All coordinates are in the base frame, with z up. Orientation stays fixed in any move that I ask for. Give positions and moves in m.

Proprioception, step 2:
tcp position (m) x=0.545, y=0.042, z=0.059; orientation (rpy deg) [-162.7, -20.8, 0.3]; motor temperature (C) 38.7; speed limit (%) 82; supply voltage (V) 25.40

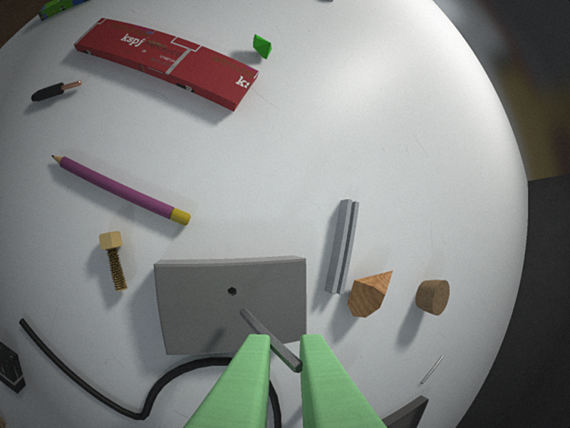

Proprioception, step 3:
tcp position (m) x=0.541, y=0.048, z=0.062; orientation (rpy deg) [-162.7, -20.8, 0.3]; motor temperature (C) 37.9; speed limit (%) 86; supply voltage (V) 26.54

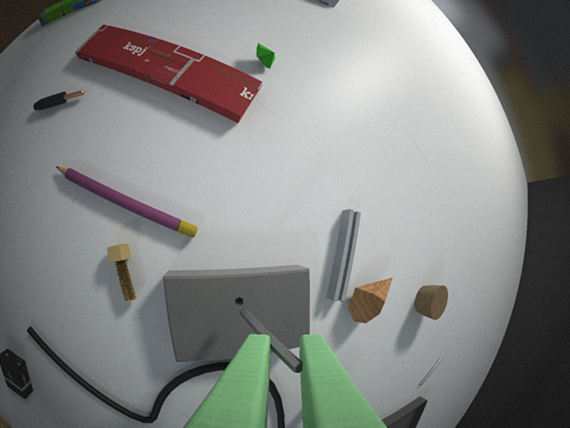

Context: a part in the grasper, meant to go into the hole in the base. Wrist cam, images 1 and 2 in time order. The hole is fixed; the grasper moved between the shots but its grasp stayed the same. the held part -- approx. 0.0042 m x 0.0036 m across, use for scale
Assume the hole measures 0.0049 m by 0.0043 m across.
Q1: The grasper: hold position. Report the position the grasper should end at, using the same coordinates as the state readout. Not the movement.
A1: x=0.541, y=0.048, z=0.062

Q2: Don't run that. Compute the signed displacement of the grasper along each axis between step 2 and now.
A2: x=-0.004, y=0.006, z=0.003
